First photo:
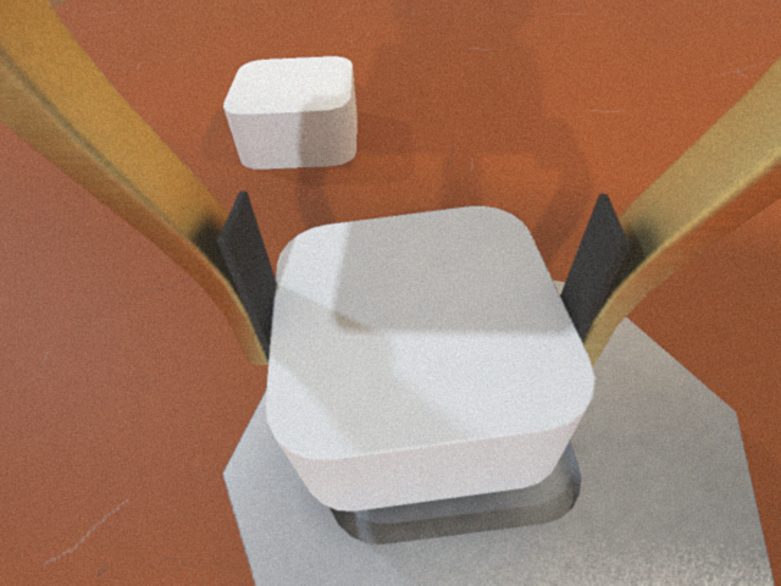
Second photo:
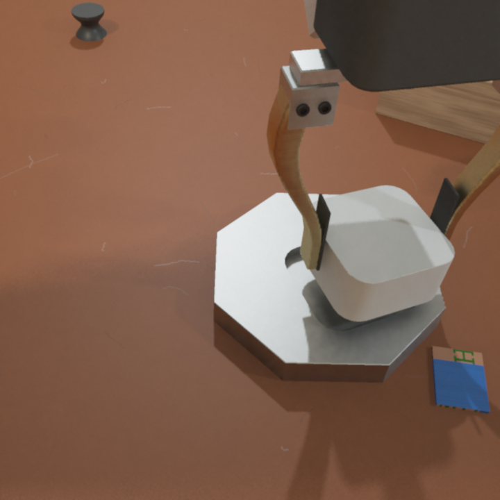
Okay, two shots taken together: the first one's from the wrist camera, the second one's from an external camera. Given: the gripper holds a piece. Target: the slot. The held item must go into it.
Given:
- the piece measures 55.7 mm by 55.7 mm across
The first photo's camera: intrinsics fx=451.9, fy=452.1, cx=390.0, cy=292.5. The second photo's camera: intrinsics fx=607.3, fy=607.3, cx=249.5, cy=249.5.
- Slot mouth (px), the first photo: [440, 408]
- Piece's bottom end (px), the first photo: [418, 378]
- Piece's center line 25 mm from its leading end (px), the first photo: [415, 313]
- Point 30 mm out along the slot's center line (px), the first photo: [448, 337]
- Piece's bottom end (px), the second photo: [366, 269]
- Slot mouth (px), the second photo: [351, 277]
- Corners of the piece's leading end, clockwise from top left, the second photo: [292, 243], [385, 220], [445, 296], [345, 327]
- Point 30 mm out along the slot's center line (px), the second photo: [361, 236]
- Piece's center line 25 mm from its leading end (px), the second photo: [379, 233]
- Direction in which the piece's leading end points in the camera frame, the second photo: [-0.09, 0.69, 0.72]
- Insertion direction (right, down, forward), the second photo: [-0.05, 0.68, 0.73]
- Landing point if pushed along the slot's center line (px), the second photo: [363, 280]
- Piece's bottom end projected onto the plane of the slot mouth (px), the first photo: [418, 395]
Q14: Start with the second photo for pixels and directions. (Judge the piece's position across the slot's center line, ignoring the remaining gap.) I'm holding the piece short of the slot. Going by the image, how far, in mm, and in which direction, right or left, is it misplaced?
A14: 6.5 mm, right
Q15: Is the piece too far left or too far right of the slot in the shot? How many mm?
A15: Right, 6.5 mm
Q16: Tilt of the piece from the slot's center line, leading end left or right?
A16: Left
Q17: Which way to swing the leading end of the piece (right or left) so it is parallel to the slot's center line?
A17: Right
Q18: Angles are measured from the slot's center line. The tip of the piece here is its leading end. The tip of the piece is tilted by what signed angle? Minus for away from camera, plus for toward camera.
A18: +2°
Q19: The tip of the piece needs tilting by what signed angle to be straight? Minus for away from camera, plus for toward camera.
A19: -2°
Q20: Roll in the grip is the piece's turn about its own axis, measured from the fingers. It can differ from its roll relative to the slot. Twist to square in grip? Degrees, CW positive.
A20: +9°
